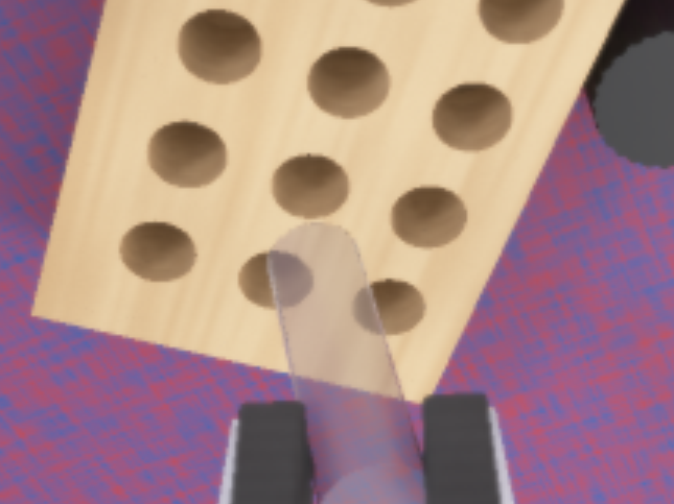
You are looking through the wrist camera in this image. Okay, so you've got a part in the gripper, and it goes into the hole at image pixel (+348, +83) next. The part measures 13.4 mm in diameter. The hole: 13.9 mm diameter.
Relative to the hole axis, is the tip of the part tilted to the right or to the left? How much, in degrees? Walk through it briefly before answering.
Tip at [312, 255]
30 mm back along its center line: [351, 405]
If it were straight, that would be at [306, 402]
The difference has a component of 44.6 px to the right
At about 7.98 px/mm, that's 44.6 / 7.98 = 5.6 mm
Its back end leans asin(5.6 / 30) = 11° that way, so its tip points to the left
So: 11° left

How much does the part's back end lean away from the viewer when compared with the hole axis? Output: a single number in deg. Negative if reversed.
2

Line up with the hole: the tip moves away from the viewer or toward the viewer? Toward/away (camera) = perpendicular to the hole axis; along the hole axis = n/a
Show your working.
Tip at [312, 255], hole at [348, 83]
Gap along the axis ≈ 36.1 mm
Pushed straight in, it lands at [316, 124]
Its miss has a component of 41.5 px away from the viewer
Scale that way ≈ 5.11 px/mm
Offset = 41.5 / 5.11 = 8.1 mm
So: toward

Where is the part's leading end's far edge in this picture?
[311, 286]

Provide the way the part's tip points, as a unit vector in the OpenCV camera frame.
[-0.21, -0.57, 0.79]
